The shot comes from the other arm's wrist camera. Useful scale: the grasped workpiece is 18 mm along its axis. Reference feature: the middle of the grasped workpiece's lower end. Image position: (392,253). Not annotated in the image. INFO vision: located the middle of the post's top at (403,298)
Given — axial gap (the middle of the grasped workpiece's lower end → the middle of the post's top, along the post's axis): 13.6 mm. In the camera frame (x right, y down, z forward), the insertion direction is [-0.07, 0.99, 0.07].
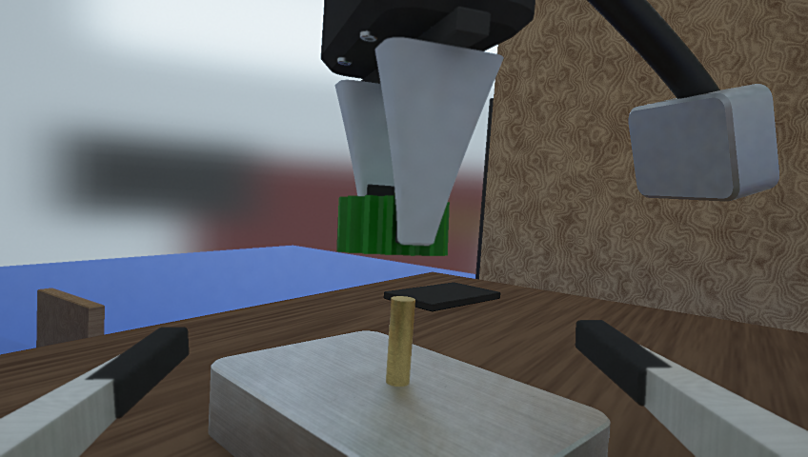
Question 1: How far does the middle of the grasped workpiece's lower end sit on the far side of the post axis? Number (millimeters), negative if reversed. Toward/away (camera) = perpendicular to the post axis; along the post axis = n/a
7.6
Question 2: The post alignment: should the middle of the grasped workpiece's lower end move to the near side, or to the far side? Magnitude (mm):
near side, 7.6 mm
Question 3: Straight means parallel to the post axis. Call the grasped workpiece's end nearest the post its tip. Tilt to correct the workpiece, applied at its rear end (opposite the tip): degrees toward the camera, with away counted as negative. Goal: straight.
6°
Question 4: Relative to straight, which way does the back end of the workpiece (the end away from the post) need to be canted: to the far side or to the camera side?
Camera side
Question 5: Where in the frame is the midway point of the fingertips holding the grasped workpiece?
(393,236)
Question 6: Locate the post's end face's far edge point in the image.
(403,296)
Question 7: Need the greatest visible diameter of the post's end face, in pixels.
24 px
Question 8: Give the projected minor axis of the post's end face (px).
5 px
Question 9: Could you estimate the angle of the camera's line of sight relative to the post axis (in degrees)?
78°
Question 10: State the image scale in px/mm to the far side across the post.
0.6
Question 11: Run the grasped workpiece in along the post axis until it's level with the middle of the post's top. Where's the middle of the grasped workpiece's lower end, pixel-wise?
(389,293)
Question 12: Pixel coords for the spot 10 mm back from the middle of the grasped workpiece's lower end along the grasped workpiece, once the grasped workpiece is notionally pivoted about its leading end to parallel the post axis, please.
(393,224)
